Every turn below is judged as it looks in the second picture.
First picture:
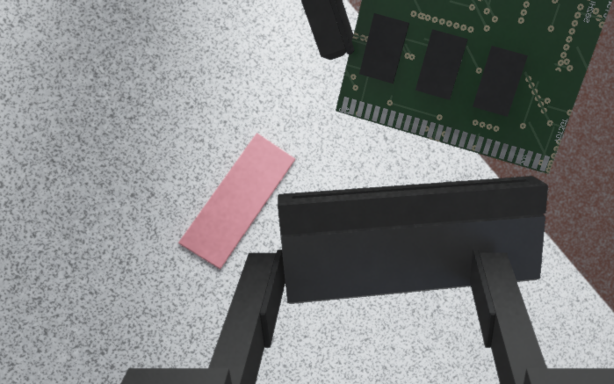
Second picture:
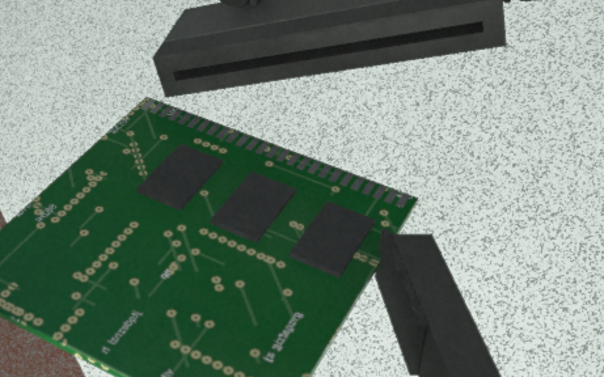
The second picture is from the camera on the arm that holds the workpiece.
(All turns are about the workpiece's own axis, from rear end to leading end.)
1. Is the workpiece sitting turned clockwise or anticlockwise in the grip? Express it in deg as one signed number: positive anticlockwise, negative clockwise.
0
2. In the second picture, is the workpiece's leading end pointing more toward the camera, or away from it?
away
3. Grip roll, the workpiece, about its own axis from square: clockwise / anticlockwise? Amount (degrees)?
0°
